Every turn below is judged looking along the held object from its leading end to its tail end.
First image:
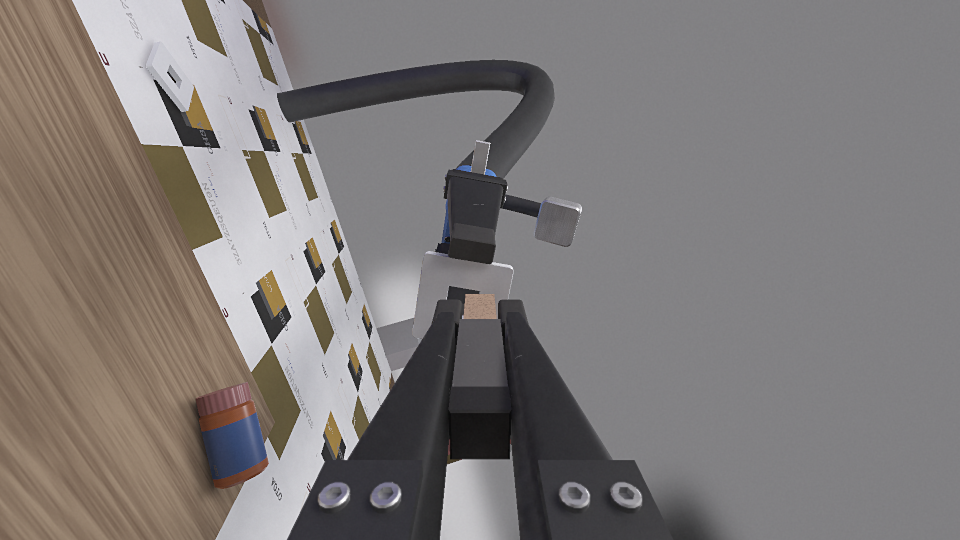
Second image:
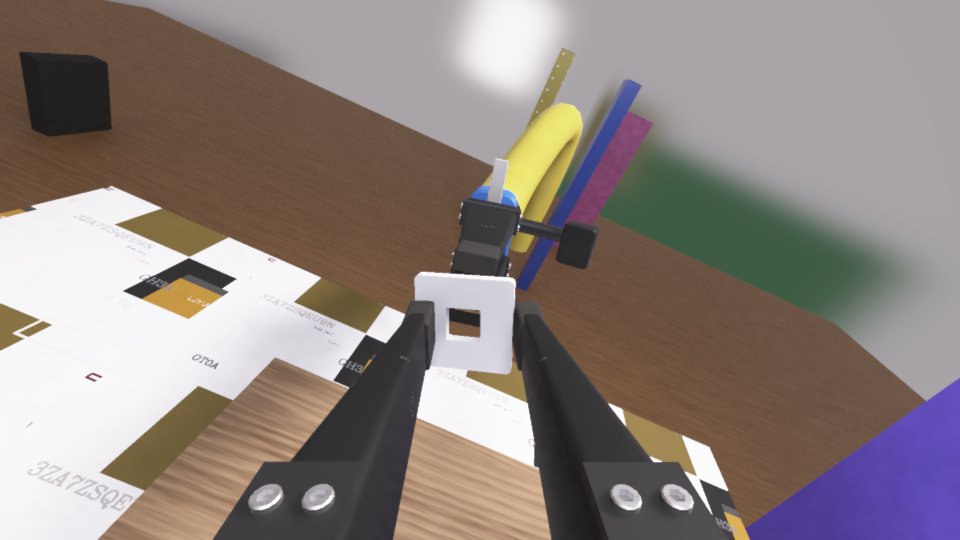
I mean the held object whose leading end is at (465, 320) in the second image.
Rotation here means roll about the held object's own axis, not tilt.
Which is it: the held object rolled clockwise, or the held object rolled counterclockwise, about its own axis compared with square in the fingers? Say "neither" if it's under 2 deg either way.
neither

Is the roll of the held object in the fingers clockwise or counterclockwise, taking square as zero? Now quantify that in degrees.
0 deg

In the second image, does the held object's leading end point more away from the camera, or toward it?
Away
